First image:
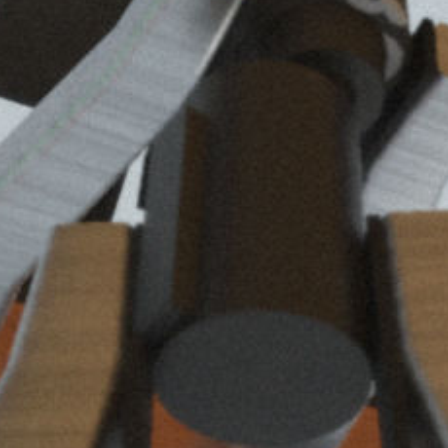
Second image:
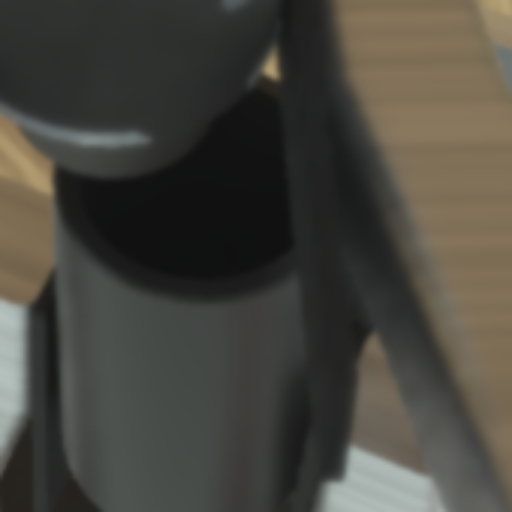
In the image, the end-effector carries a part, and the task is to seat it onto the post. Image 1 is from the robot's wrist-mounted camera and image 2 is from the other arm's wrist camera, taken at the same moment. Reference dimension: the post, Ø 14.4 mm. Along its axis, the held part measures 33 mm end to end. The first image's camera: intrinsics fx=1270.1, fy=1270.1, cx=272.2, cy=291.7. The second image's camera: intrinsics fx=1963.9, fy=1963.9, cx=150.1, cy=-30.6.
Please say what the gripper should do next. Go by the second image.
Shift the part 6 mm left and 2 mm away from the camera. Then slide it straight on.
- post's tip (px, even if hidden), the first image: (324, 129)
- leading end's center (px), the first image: (266, 131)
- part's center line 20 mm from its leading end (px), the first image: (264, 273)
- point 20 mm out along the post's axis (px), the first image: (328, 265)
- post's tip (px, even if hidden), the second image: (114, 138)
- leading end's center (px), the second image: (200, 173)
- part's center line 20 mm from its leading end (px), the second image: (191, 336)
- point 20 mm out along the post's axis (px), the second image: (118, 298)
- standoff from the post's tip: 0 mm
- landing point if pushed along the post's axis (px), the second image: (201, 169)
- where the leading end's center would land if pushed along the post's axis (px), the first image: (266, 129)
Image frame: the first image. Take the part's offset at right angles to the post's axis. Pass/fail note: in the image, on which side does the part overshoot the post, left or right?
Left
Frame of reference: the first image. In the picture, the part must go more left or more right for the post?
More right
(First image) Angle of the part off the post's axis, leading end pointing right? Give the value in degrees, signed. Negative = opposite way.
0
